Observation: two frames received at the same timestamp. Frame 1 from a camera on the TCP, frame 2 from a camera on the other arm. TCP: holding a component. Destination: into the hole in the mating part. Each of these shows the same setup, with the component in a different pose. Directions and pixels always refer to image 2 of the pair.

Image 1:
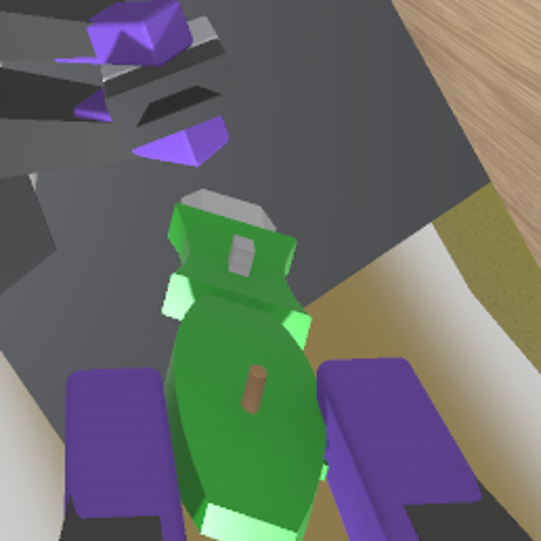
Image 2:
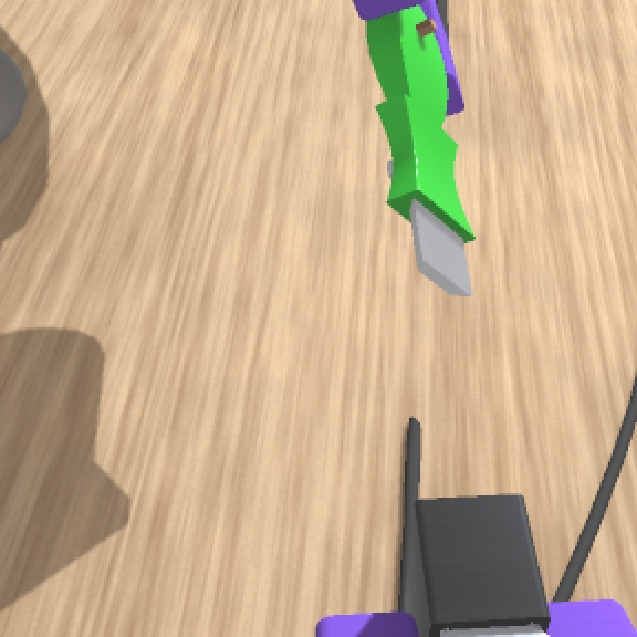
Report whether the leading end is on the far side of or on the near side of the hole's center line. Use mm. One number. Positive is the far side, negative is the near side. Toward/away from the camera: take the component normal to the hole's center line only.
2.7
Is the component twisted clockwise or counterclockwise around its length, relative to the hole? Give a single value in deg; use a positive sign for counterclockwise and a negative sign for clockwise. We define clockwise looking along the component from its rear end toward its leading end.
-34.2
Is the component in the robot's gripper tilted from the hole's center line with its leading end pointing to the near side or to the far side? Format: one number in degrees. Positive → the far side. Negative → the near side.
8.9
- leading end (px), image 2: (441, 281)

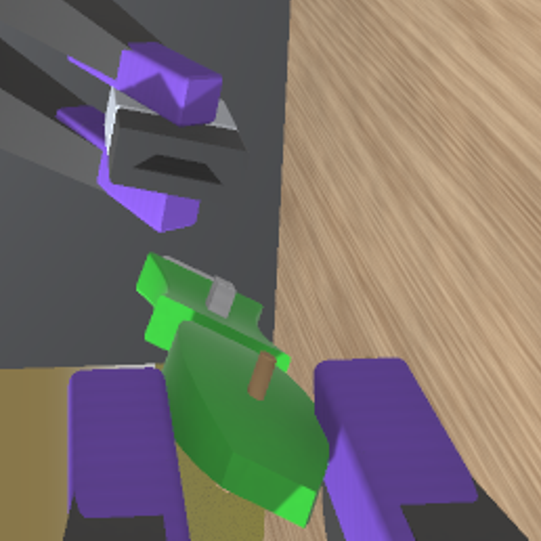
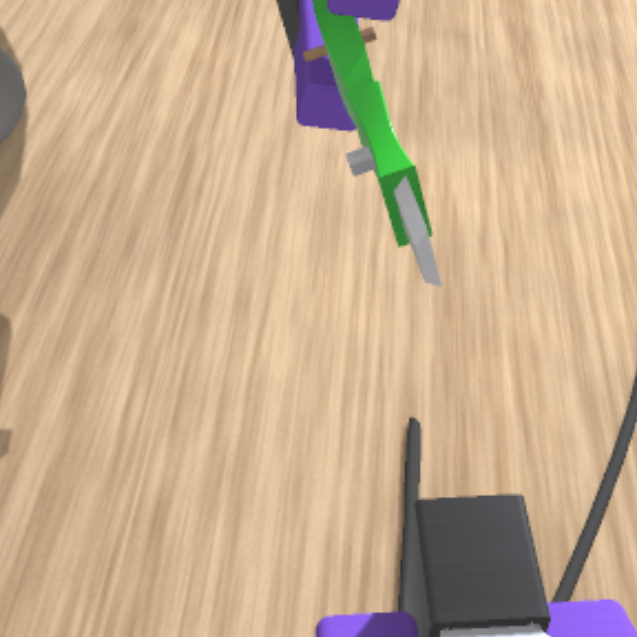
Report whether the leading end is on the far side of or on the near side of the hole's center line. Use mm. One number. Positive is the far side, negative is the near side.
-1.6
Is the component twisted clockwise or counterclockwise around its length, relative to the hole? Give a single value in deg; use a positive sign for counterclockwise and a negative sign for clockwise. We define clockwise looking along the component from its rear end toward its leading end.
-12.7
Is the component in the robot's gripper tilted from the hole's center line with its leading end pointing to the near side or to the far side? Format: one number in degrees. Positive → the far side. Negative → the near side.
4.3
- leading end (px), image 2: (427, 262)

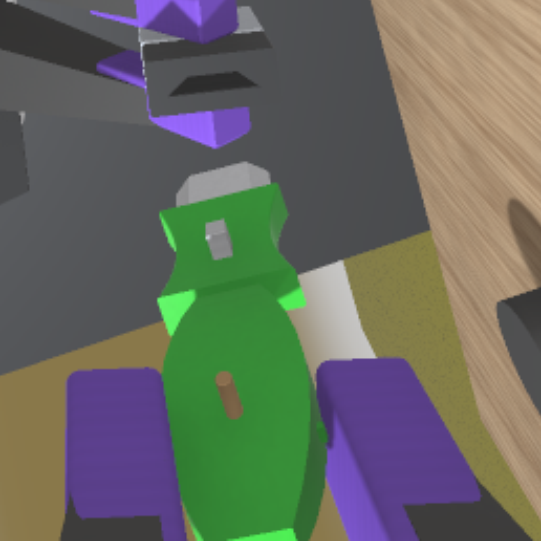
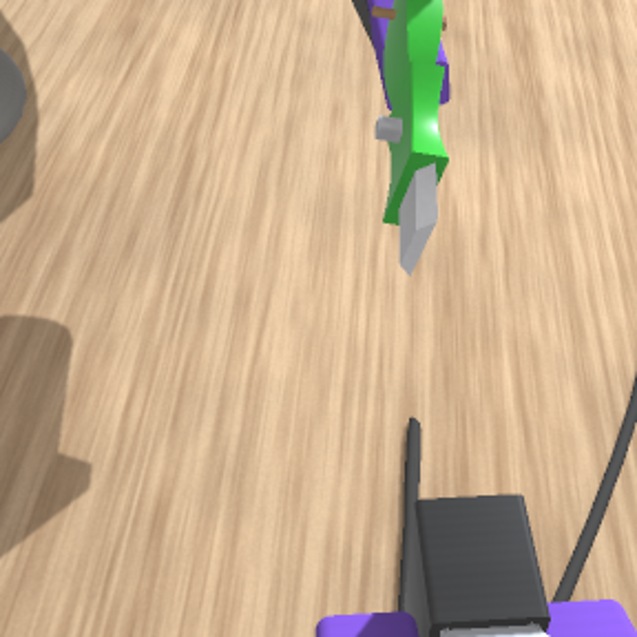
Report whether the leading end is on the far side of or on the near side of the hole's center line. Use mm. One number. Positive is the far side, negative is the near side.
-3.0
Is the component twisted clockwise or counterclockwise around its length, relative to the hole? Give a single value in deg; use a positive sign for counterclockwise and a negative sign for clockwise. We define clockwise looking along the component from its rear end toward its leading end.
11.4
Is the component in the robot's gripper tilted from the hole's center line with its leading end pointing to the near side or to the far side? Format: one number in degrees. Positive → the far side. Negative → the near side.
4.6
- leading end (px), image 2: (415, 249)
